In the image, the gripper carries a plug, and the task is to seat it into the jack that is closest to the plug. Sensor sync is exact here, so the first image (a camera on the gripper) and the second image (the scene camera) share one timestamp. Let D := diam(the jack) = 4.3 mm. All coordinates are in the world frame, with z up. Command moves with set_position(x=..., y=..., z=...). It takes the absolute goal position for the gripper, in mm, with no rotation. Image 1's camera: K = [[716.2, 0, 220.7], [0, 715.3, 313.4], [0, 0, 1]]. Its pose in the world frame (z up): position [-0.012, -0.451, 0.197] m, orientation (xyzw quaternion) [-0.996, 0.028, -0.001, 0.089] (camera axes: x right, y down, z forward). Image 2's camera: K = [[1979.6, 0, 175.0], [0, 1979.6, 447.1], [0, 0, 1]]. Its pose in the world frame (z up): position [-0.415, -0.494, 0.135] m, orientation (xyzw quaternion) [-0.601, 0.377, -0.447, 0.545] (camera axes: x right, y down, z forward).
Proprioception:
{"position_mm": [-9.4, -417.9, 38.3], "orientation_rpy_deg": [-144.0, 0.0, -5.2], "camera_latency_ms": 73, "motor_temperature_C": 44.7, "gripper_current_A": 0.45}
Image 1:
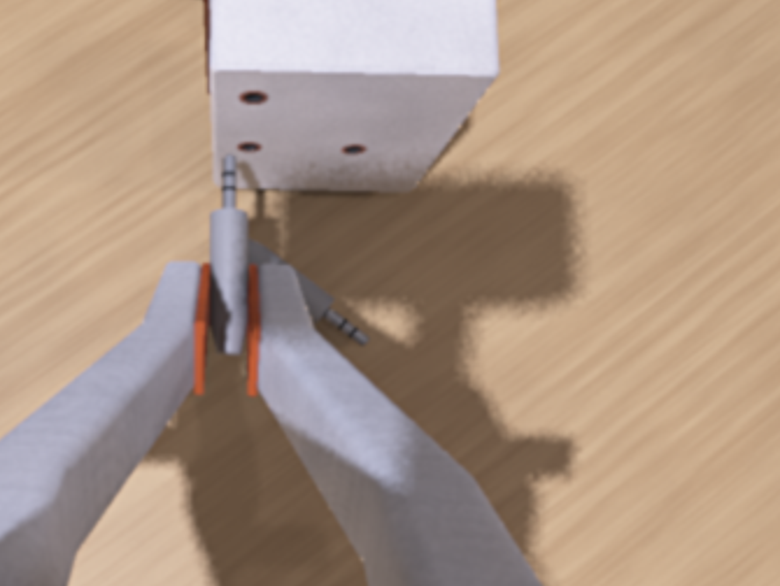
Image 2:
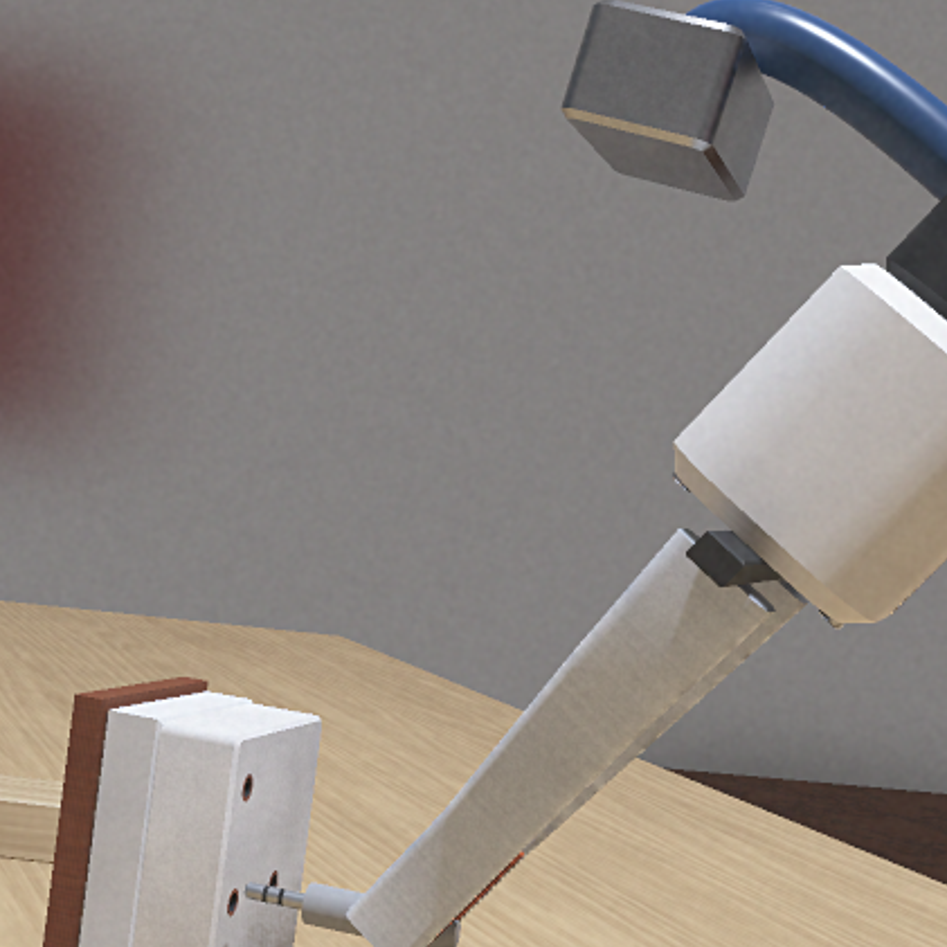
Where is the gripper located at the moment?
[-9.4, -417.9, 38.3]

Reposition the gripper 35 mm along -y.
set_position(x=-9.4, y=-452.9, z=38.3)
